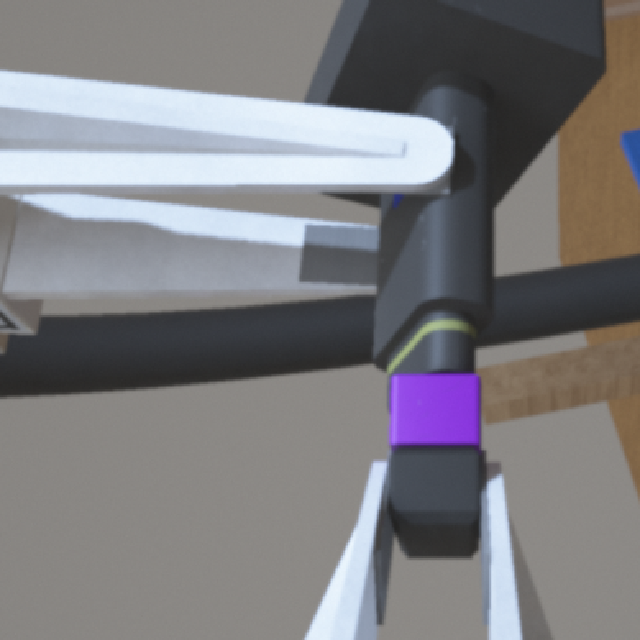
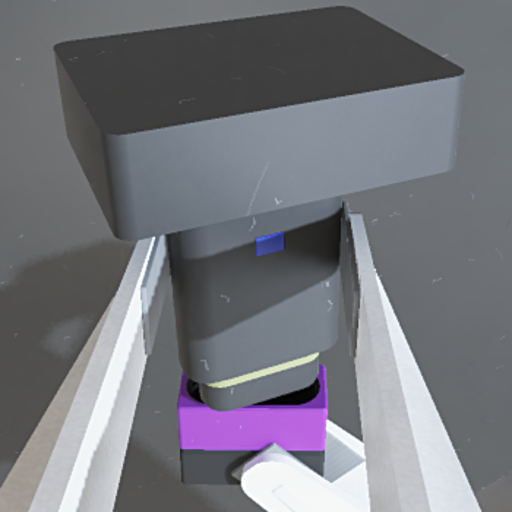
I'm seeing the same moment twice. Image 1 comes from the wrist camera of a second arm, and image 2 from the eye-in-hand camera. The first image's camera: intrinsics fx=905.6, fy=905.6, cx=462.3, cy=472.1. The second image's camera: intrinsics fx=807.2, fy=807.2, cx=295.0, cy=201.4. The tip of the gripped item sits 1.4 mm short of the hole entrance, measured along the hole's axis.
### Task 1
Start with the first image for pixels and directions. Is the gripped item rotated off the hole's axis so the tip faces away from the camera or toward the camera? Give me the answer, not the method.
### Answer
Toward
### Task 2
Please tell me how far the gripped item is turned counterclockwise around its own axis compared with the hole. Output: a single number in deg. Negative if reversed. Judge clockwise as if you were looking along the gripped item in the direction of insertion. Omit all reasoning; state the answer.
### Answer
24
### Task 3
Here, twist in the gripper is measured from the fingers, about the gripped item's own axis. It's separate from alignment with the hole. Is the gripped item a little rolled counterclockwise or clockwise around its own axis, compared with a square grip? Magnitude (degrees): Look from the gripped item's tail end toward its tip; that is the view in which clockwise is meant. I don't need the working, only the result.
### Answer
Counterclockwise, 24 degrees
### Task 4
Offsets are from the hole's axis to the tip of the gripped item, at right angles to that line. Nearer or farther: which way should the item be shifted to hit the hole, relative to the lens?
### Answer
Farther
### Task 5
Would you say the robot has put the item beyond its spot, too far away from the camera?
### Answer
No
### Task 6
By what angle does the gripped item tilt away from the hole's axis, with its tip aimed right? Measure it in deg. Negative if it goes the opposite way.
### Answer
-1
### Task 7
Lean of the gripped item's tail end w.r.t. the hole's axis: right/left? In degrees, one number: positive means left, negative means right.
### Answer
-1
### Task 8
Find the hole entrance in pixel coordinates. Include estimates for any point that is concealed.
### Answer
(438, 407)
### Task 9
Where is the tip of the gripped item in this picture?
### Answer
(429, 396)
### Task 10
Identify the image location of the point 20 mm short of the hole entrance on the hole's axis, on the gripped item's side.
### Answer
(439, 303)
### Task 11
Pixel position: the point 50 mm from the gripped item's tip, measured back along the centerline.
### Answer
(435, 152)
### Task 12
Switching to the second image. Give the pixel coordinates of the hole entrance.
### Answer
(253, 385)
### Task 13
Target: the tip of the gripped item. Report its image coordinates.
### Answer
(260, 385)
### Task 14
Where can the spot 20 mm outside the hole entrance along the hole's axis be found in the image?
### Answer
(253, 309)
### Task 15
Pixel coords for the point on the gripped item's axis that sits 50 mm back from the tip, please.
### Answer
(254, 173)
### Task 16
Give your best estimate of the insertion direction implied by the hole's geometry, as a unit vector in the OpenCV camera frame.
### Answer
[-0.03, 0.86, 0.50]
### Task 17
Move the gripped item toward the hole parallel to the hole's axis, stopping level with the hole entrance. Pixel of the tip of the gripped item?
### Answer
(260, 390)
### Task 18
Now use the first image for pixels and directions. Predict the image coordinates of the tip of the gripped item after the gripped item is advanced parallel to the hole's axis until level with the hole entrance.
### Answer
(428, 404)
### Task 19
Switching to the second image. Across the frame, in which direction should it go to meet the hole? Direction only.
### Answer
left
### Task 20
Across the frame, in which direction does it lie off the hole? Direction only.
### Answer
right
